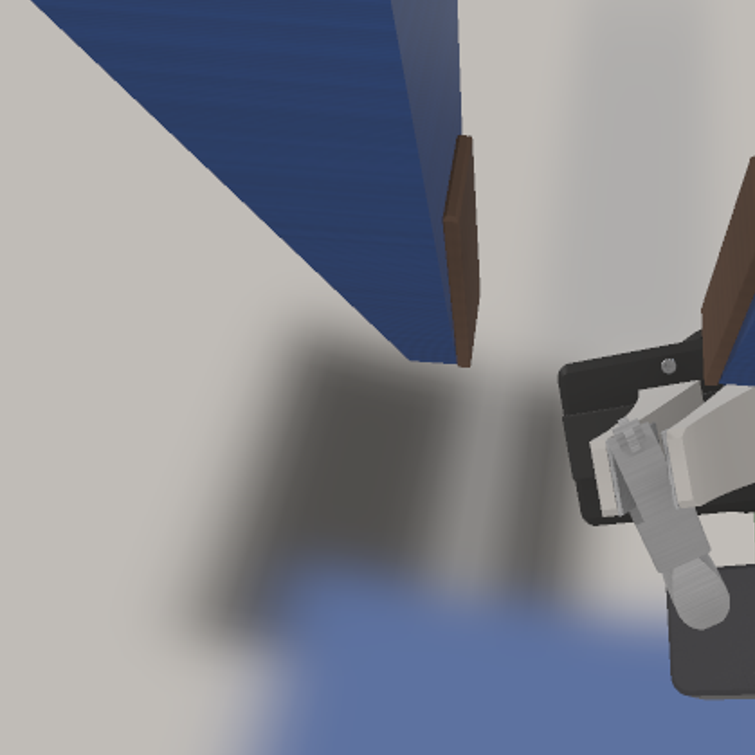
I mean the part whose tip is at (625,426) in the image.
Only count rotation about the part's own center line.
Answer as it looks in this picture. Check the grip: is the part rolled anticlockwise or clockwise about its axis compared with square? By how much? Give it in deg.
Anticlockwise, 23.7°
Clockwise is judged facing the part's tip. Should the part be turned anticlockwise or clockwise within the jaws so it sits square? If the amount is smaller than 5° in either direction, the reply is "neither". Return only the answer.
Clockwise
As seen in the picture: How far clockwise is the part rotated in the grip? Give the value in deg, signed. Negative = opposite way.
-23.7
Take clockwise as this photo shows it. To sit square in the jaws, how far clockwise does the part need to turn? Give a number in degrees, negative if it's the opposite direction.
23.7
